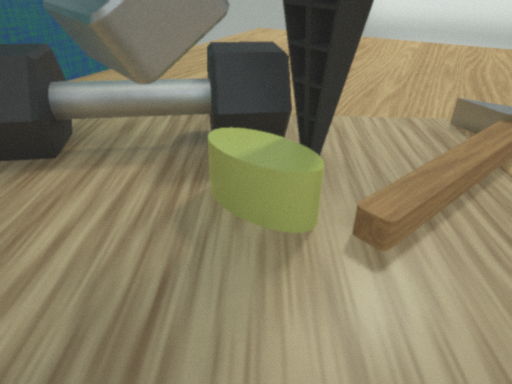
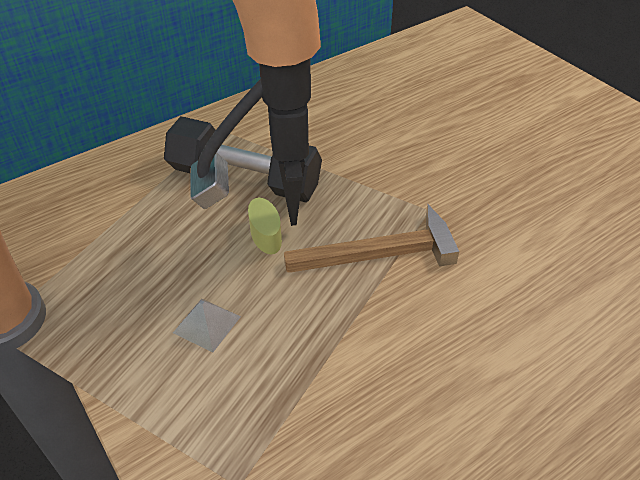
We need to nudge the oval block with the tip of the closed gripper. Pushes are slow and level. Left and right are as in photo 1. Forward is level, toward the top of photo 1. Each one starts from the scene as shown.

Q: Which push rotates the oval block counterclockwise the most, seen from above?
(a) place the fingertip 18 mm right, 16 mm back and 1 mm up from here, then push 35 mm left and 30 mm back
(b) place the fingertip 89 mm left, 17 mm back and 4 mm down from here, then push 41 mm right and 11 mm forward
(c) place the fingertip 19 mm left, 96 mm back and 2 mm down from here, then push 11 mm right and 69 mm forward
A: (c)
